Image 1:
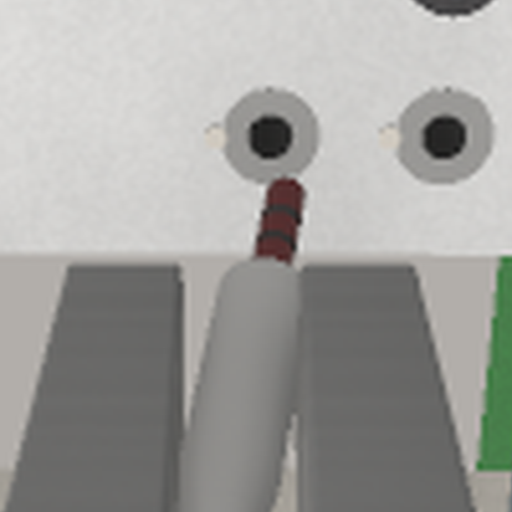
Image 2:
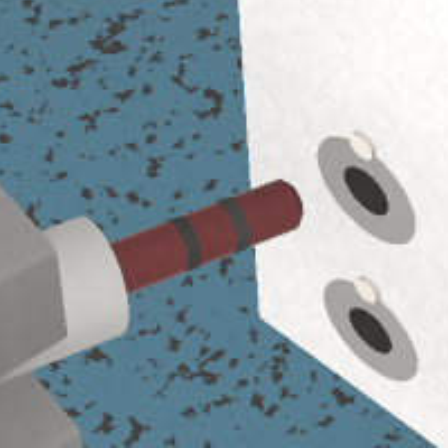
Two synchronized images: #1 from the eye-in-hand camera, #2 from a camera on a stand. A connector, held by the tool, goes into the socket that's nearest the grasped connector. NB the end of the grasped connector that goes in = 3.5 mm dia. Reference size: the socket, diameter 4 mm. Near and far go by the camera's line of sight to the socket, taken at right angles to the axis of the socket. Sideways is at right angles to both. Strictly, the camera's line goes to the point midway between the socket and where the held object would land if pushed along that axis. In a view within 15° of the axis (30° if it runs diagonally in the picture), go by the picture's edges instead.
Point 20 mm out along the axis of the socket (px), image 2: (144, 386)
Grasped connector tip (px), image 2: (294, 201)
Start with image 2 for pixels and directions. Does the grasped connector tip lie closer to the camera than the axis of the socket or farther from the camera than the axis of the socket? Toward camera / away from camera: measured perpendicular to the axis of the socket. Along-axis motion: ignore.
Farther
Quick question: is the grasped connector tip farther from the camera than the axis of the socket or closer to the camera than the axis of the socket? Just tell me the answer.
Farther
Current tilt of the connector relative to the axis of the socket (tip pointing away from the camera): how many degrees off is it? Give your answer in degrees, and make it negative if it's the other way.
-1
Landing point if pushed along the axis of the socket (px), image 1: (286, 178)
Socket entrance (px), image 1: (270, 137)
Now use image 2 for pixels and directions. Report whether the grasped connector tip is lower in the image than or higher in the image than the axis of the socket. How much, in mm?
Higher, 3 mm
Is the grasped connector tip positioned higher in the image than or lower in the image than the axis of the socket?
Higher
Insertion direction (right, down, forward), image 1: [0.03, -0.54, 0.84]
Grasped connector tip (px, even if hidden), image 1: (286, 190)
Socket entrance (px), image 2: (366, 190)
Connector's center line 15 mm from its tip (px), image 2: (85, 281)
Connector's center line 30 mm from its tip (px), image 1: (237, 432)
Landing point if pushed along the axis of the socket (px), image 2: (324, 175)
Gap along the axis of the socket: 3 mm
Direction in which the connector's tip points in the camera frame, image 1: [0.16, -0.75, 0.64]
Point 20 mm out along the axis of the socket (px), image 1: (273, 222)
